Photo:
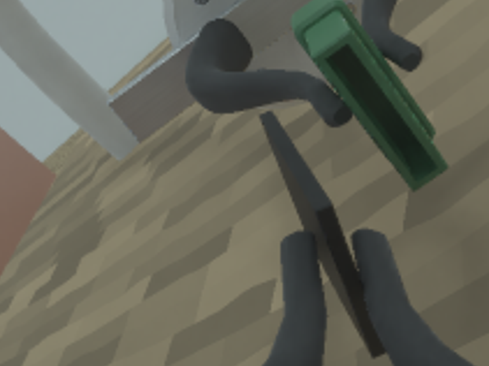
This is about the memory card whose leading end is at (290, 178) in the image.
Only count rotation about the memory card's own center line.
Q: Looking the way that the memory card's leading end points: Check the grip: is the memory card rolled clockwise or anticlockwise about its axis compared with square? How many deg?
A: anticlockwise, 20°
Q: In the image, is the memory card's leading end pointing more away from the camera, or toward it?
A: away
